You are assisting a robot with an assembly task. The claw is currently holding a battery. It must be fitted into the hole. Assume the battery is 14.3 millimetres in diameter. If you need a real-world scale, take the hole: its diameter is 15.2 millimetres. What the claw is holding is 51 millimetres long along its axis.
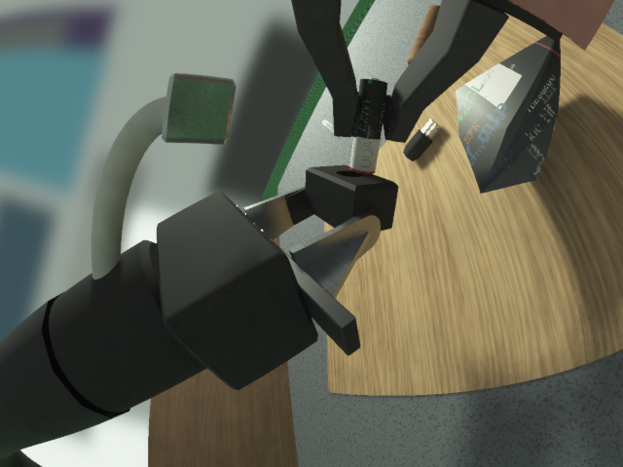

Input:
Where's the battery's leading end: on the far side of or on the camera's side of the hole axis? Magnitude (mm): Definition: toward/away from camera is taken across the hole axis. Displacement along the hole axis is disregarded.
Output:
Hard to tell from this view: somewhere between 0.0 mm and 11.0 mm to the far side. A closer look or another angle would help.

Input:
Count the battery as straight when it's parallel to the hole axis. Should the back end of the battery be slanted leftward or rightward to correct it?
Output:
It should be slanted leftward.

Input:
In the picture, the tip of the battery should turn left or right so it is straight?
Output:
right

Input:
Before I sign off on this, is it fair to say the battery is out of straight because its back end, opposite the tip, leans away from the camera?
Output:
No

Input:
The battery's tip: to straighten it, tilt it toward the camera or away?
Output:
Toward, by 4°.

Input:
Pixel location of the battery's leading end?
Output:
(362,170)

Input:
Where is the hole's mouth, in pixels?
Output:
(350,173)

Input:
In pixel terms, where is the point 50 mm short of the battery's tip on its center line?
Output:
(374,80)

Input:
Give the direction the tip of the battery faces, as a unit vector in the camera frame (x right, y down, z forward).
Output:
[-0.07, 0.85, 0.52]

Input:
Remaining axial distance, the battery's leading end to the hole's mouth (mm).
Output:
1.2 mm

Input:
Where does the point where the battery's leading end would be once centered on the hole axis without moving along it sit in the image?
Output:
(350,171)

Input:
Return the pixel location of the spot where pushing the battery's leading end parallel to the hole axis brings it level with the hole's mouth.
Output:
(362,172)
